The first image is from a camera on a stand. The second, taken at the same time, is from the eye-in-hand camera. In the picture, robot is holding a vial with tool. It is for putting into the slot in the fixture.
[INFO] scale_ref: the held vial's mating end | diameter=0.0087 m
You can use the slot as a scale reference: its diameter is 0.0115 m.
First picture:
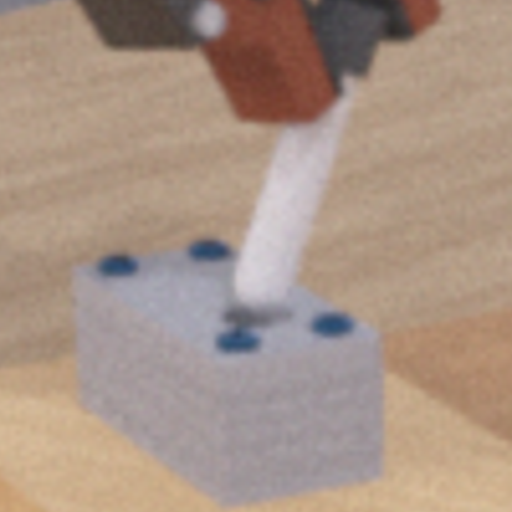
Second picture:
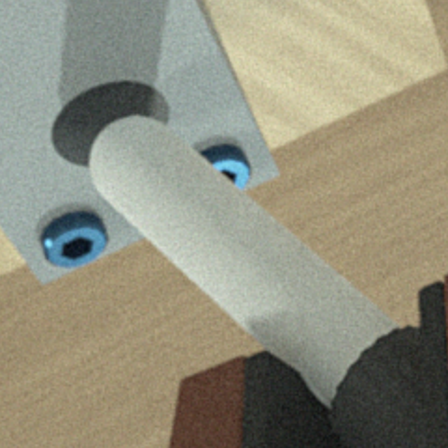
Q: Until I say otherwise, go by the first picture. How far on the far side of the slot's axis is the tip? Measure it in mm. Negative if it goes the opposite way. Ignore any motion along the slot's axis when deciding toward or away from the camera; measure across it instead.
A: -1
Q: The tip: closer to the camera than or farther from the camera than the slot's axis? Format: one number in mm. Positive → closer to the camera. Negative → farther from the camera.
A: 1
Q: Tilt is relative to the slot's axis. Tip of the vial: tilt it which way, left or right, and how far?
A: 20° to the right
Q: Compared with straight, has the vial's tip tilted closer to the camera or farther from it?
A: Closer to the camera.
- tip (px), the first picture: (254, 308)
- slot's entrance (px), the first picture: (256, 316)
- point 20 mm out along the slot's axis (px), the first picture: (252, 189)
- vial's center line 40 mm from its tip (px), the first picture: (336, 56)
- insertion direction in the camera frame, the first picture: [0.04, 0.93, 0.35]
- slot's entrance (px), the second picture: (110, 124)
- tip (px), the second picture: (110, 139)
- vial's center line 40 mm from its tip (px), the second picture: (393, 392)
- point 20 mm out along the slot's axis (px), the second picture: (167, 285)
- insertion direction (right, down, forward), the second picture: [-0.35, -0.65, 0.68]
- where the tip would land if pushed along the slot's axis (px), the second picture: (107, 129)
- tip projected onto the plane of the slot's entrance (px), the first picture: (254, 317)
